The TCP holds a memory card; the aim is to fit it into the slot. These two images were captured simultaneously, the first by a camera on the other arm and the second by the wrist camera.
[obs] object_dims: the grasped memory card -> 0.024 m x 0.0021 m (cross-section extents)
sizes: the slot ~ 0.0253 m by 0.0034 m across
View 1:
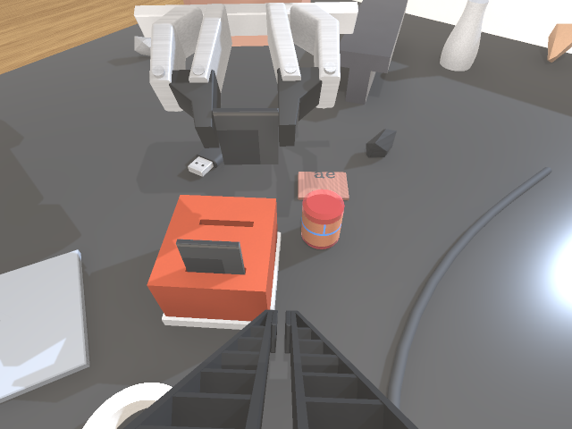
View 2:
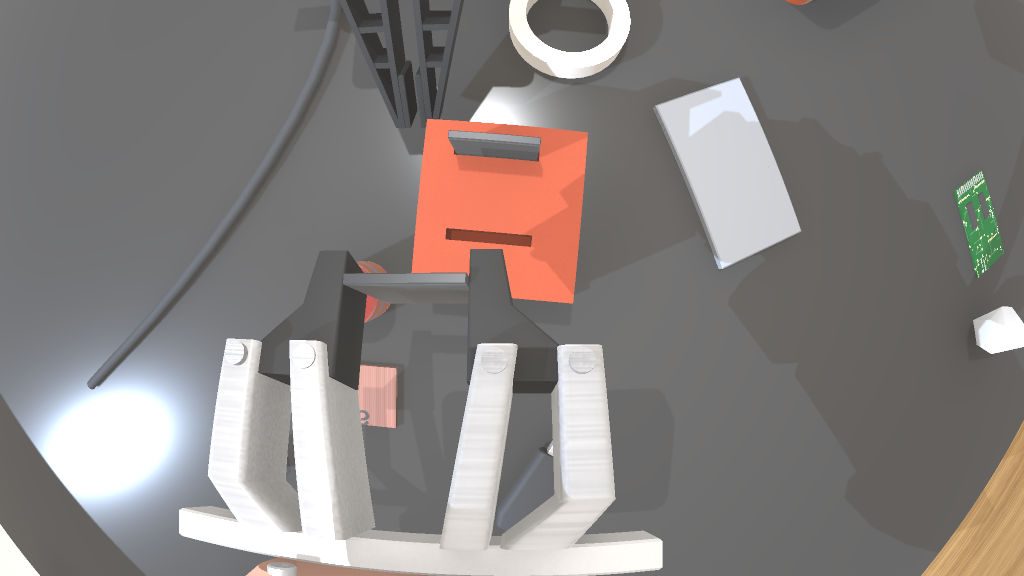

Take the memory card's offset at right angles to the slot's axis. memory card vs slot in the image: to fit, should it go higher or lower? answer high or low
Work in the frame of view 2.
high
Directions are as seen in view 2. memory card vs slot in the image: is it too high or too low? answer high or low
low
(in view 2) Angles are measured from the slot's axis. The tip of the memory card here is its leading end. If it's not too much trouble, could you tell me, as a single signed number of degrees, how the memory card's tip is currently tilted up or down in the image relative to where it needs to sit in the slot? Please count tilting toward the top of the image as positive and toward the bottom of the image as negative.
-12°
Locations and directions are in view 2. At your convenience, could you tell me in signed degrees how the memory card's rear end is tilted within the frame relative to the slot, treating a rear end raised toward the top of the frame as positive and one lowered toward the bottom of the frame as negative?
+12°
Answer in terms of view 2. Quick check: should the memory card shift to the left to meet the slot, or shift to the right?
It should shift to the right.
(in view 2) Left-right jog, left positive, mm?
-13 mm
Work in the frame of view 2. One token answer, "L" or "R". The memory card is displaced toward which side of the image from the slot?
L
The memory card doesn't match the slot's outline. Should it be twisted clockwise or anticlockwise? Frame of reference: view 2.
clockwise
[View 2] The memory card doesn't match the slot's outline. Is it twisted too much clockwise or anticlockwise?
anticlockwise
